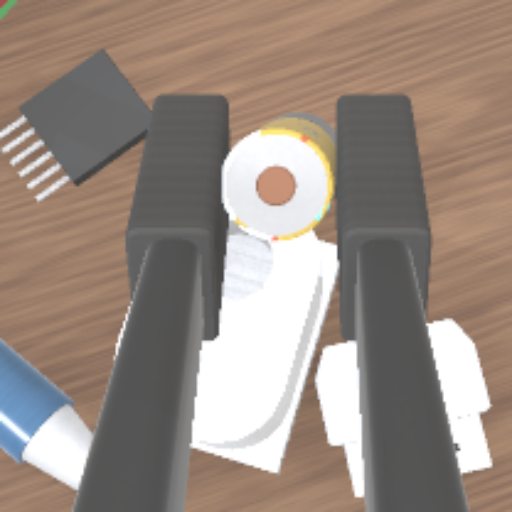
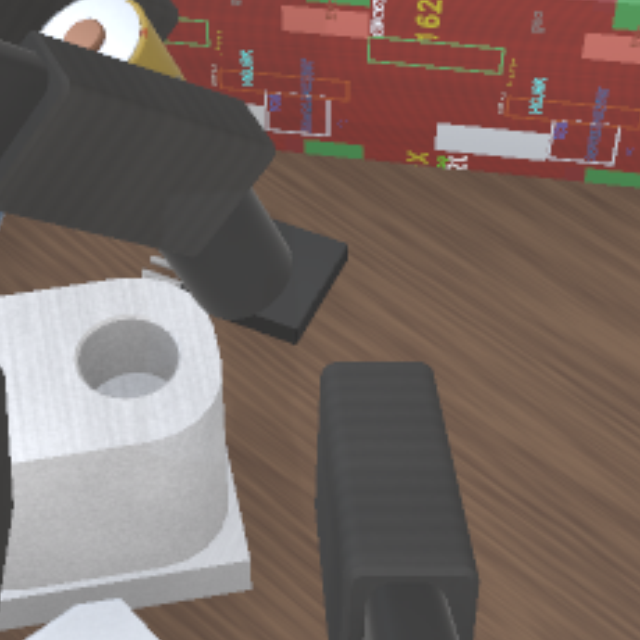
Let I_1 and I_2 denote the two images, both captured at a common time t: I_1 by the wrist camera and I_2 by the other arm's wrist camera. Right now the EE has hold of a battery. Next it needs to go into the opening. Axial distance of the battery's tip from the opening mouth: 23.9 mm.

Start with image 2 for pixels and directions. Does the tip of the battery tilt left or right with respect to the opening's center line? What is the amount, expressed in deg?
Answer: 19° right
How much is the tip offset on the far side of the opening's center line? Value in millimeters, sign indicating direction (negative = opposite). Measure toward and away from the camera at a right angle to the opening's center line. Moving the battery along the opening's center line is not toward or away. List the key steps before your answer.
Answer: Image 2: tip at (242, 274), opening at (128, 355)
Image 1: tip at (298, 154), opening at (232, 258)
Let g be the gap along the axis, d the offset away from image 2's camera, and s the offset to the right in image 2
s ≈ 16.8 mm
In image 2 it looks 9.0 mm out along the axis: 0.63 g + 0.77 d - 0.04 s = 9.0
In image 1 it looks 17.0 mm across the axis (right is positive): -0.69 d + 0.72 s = 17.0
Solving: g = 24.0 mm, d = -7.1 mm
=> -7.1
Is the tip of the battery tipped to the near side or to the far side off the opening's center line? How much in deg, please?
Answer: 7° to the far side
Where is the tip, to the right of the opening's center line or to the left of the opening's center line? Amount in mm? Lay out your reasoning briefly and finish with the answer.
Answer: Tip at (242, 274), opening at (128, 355)
Gap along the axis ≈ 23.9 mm
Pushed straight in, it lands at (246, 384)
Its miss has a component of 115.6 px right
Scale that way ≈ 6.88 px/mm
Offset = 115.6 / 6.88 = 16.8 mm
=> 16.8 mm right
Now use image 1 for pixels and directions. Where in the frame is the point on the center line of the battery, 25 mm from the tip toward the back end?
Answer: (289, 167)
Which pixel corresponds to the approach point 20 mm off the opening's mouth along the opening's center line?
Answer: (222, 235)
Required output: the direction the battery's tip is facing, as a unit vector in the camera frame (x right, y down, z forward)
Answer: [0.05, -0.07, 1.00]
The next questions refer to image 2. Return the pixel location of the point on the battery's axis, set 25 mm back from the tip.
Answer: (171, 169)
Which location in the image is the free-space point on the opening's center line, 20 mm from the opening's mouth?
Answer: (117, 264)
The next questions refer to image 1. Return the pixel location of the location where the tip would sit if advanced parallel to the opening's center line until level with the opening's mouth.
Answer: (302, 190)
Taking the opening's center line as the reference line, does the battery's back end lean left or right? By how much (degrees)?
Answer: 2° left
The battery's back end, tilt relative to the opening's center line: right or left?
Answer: Left
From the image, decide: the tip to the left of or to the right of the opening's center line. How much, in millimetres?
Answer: 12.9 mm right
